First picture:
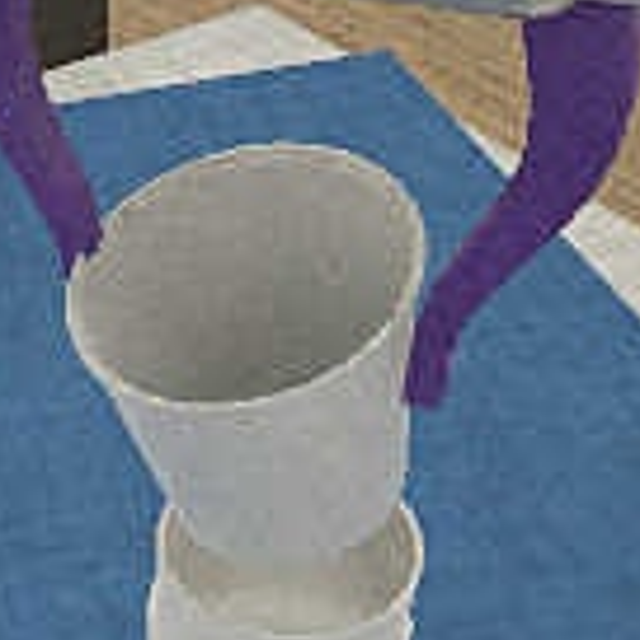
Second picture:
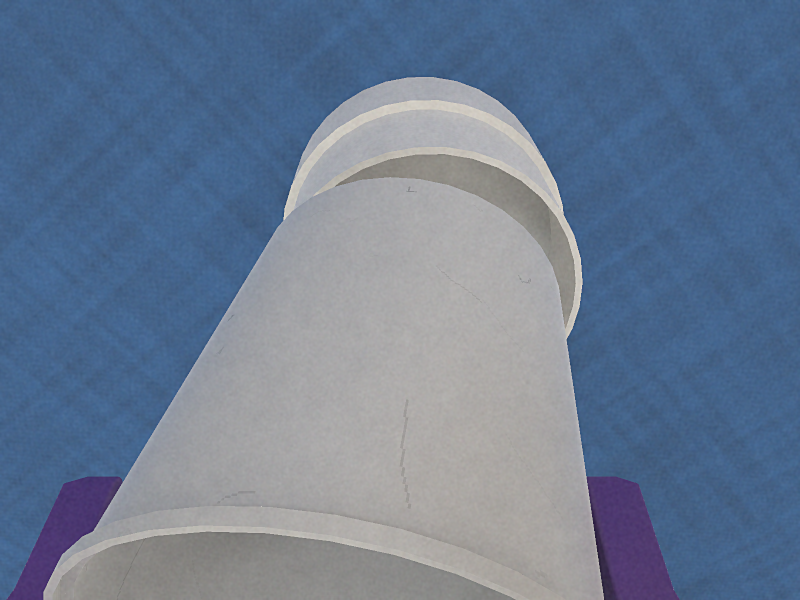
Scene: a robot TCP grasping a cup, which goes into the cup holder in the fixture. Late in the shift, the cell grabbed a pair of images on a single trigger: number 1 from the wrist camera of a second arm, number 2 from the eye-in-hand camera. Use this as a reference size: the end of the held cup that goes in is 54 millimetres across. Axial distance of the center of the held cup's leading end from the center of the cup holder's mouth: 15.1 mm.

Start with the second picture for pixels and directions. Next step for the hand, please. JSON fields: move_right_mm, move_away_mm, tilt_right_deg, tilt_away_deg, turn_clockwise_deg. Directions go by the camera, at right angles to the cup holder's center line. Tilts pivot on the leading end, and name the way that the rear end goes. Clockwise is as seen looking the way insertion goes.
{"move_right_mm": 4.1, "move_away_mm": 6.7, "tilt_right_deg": 10, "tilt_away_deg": -13, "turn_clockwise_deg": 0}
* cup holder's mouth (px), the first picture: [288, 538]
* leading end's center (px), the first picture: [285, 470]
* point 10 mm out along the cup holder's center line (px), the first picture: [292, 509]
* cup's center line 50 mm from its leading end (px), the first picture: [250, 324]
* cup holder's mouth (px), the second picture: [428, 296]
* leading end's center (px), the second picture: [407, 304]
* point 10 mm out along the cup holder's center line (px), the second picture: [431, 320]
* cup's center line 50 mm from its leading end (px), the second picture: [355, 560]
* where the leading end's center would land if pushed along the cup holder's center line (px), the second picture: [406, 267]
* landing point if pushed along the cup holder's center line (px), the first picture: [279, 515]
